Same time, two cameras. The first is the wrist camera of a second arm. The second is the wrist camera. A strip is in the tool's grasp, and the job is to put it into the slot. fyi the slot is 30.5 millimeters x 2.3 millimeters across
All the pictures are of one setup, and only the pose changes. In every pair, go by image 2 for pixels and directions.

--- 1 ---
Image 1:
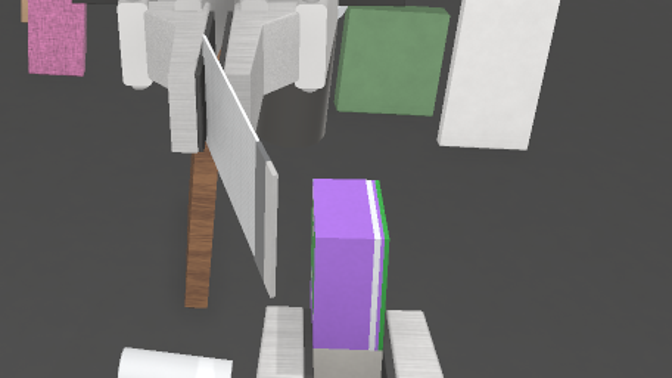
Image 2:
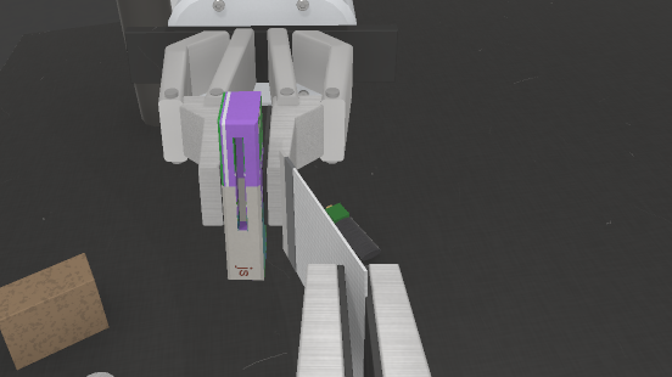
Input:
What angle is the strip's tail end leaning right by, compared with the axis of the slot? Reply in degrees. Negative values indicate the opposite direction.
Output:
+18.8
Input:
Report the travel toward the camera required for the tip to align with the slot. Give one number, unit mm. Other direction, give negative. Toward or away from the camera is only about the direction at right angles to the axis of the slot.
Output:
-2.7
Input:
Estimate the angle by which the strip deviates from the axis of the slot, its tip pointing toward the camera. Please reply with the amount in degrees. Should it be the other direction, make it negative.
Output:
-8.7
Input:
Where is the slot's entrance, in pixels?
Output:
(240, 186)
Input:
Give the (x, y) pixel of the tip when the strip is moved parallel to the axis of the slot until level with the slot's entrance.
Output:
(283, 181)
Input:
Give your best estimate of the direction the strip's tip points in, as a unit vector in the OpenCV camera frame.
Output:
[-0.31, -0.27, 0.91]

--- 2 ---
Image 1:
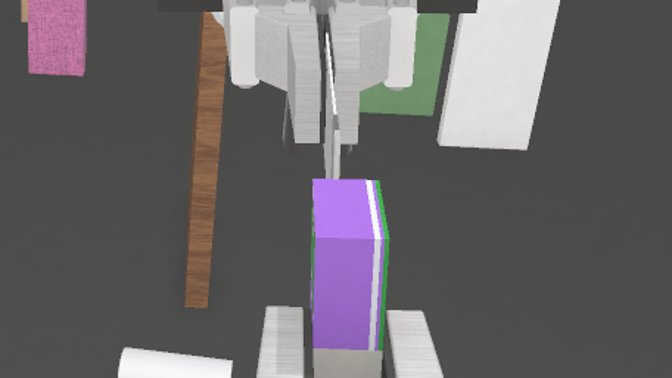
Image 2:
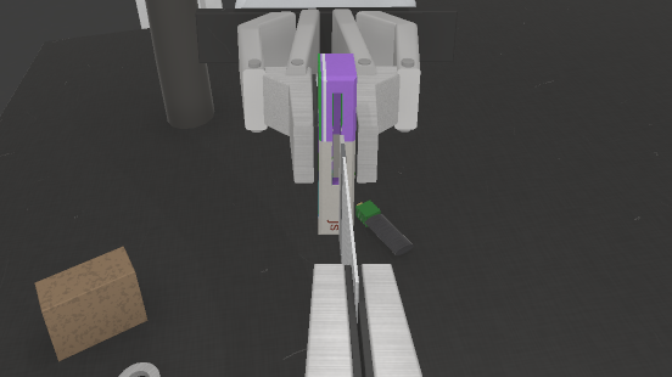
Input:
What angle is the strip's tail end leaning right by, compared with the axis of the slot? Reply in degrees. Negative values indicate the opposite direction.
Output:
0.0
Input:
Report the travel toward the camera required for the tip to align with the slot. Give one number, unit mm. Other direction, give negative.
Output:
0.0
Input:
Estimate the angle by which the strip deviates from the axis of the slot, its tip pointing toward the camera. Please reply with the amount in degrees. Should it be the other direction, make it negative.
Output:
0.0
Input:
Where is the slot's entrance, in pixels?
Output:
(337, 140)
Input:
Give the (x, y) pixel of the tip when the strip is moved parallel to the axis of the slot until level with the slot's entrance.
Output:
(337, 140)
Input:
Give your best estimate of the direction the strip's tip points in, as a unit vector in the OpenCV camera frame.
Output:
[0.02, -0.38, 0.93]

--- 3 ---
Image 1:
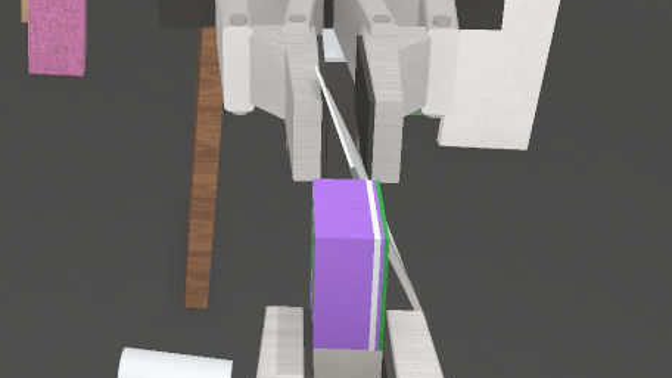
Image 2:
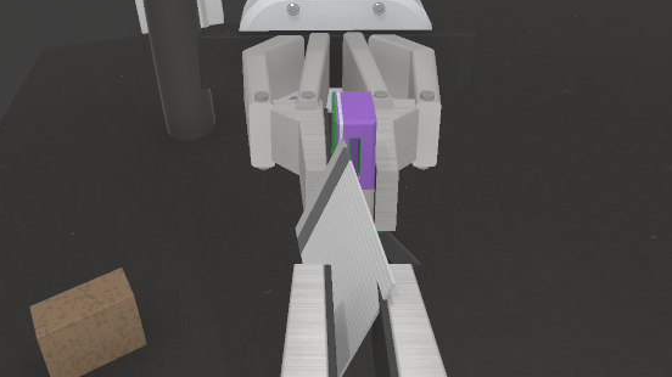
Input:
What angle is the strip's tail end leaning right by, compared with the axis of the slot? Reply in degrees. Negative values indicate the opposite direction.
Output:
+7.5
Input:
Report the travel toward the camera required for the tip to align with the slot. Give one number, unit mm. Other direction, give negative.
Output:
-2.8
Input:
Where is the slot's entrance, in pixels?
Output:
(354, 189)
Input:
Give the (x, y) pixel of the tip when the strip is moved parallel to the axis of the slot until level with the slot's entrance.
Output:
(319, 182)
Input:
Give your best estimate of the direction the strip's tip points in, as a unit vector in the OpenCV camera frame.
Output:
[-0.11, -0.37, 0.92]

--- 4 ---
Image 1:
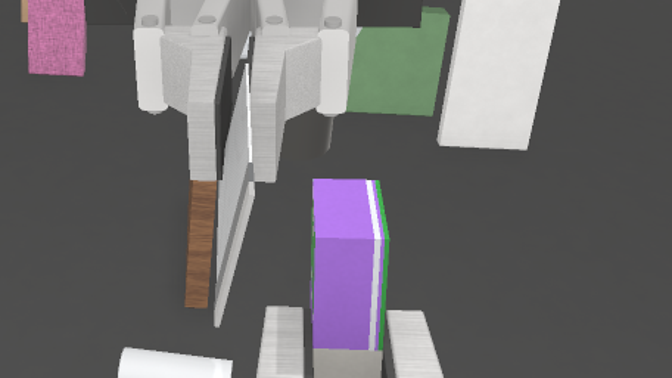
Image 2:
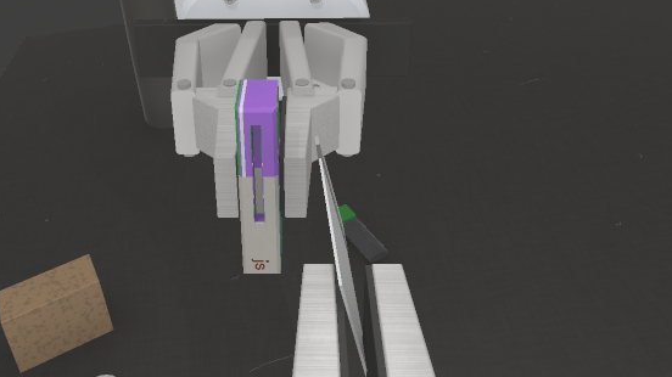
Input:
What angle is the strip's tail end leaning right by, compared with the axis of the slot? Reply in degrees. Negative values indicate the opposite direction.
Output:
+3.8
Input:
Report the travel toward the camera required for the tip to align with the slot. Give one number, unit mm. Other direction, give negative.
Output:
-0.5
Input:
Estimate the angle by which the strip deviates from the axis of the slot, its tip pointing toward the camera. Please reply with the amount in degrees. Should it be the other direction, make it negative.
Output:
-0.6
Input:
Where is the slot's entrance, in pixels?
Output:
(257, 176)
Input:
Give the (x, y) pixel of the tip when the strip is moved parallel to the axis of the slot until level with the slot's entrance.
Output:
(328, 176)
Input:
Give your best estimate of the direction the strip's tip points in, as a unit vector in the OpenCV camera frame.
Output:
[-0.05, -0.38, 0.92]

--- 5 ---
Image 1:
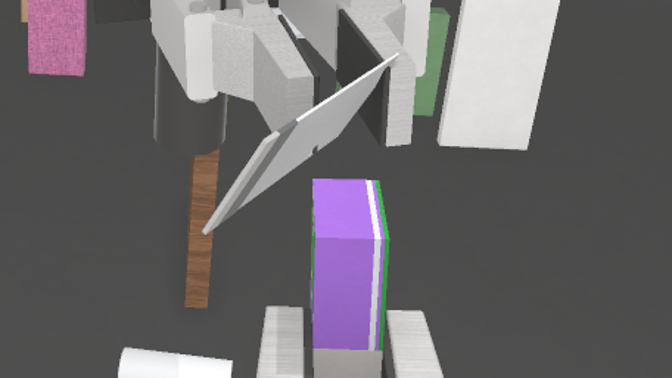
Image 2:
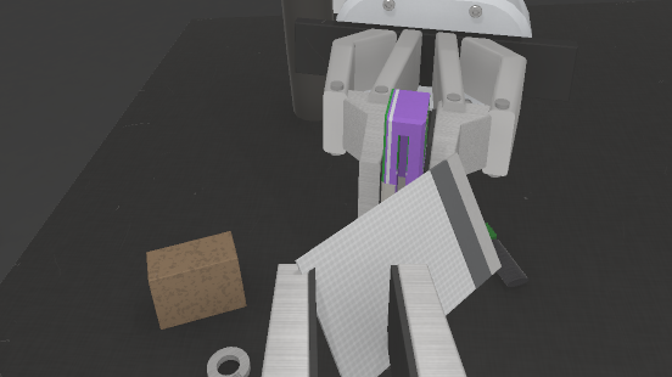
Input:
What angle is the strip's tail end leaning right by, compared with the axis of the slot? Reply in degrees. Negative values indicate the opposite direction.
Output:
-34.0
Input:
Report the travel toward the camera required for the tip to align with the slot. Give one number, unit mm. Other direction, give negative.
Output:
-7.4
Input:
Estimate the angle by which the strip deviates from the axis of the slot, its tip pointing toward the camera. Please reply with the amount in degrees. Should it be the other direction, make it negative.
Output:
+3.5
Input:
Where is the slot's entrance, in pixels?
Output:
(400, 185)
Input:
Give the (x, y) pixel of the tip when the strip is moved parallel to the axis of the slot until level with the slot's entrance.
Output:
(478, 173)
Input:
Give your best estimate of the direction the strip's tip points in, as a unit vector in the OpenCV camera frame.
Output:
[0.76, -0.31, 0.58]

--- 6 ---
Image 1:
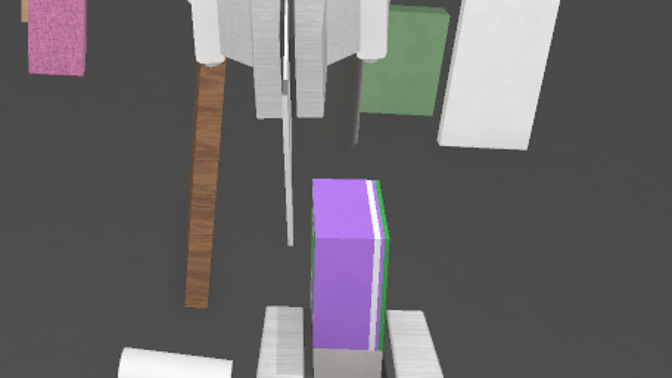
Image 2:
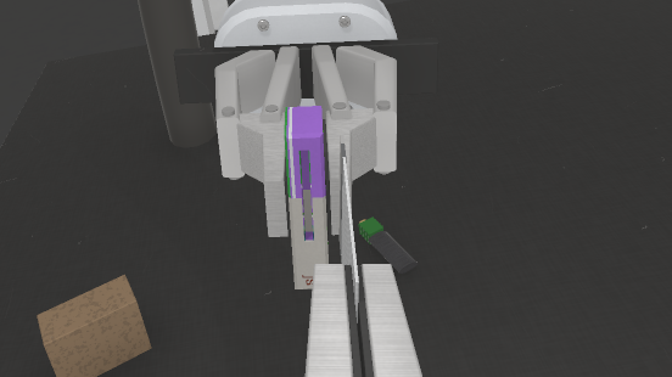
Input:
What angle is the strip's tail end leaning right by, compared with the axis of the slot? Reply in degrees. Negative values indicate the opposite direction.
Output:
0.0
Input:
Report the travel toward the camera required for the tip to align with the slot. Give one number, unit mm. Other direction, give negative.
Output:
-12.2
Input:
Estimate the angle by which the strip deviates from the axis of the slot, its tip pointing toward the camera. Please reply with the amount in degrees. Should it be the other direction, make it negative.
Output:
0.0
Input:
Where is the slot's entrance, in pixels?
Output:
(306, 197)
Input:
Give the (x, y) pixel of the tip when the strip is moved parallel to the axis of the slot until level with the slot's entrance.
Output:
(338, 159)
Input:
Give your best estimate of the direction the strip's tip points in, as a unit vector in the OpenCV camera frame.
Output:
[0.02, -0.38, 0.93]
